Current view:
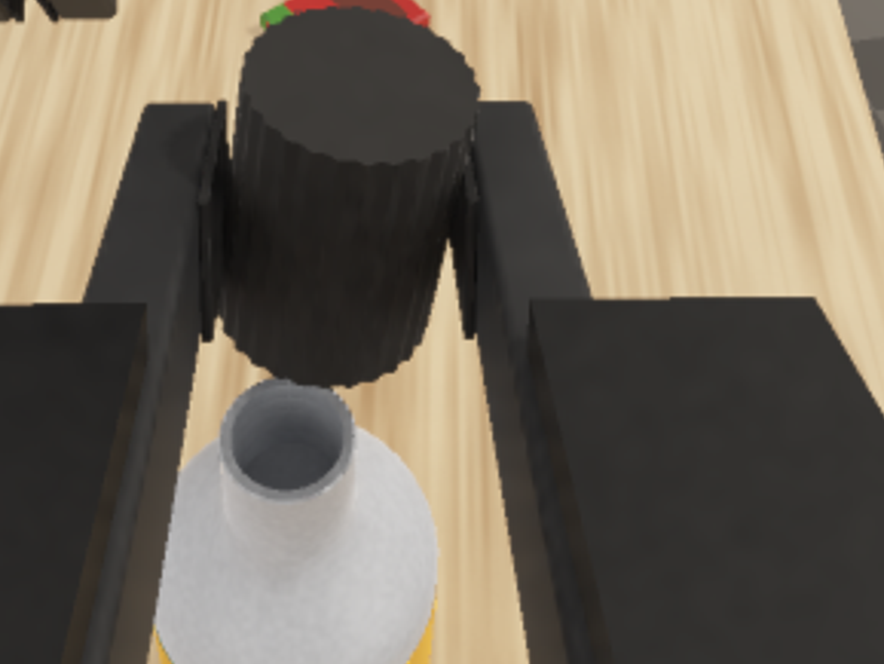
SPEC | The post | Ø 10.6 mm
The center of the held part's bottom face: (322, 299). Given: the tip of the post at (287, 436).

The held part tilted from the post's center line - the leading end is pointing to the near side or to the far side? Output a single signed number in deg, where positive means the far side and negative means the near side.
-8
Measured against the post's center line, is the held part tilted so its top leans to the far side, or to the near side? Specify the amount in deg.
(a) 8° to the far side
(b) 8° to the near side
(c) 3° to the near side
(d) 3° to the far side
a
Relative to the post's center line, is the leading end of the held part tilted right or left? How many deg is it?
8° left
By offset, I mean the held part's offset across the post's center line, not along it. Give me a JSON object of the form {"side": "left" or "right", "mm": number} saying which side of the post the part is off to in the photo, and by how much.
{"side": "right", "mm": 3.0}
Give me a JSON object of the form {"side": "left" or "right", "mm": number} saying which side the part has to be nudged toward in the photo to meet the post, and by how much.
{"side": "left", "mm": 3.0}
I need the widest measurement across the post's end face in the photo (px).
139
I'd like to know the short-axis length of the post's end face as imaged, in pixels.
128
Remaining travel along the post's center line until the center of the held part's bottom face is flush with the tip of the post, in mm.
5.3 mm
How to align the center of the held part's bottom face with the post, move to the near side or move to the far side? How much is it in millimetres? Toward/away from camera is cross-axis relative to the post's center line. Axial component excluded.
8.5 mm to the near side
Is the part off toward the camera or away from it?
away
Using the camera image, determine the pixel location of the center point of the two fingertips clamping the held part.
(338, 161)
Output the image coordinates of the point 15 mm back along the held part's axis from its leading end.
(347, 159)
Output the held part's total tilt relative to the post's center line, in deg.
11
